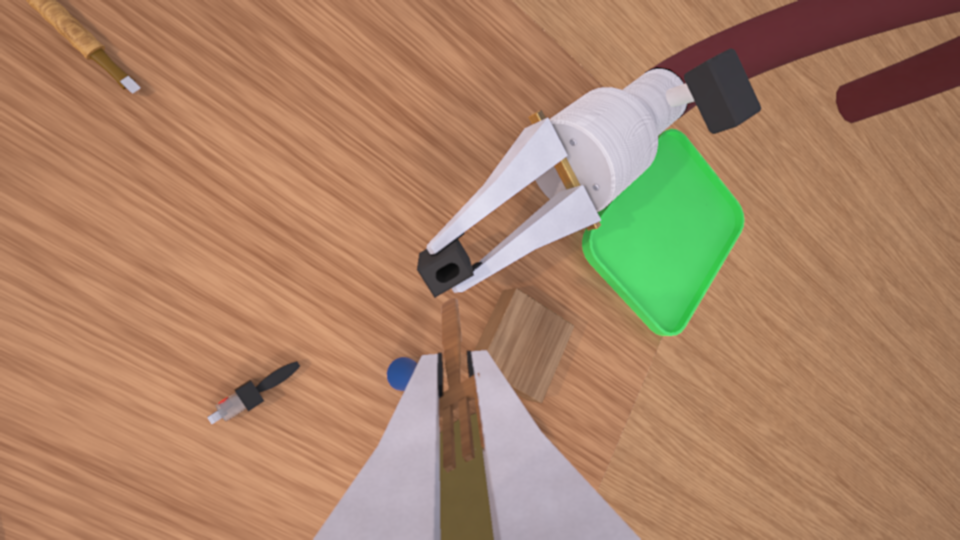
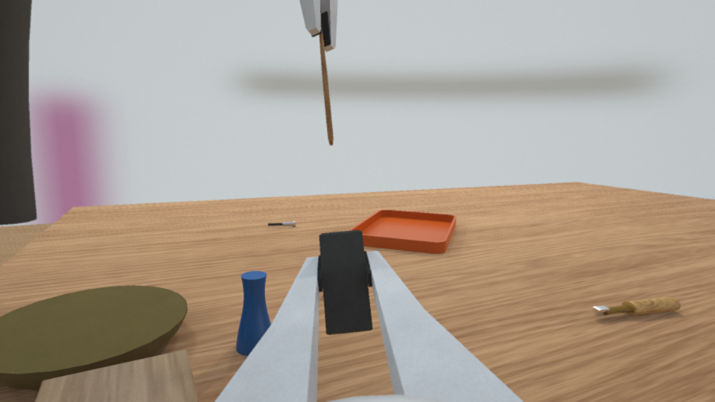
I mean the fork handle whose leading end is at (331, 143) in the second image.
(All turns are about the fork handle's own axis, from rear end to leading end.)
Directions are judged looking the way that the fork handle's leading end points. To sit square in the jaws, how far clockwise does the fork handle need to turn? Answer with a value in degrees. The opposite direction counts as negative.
27
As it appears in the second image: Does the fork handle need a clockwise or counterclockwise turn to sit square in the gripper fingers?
counterclockwise
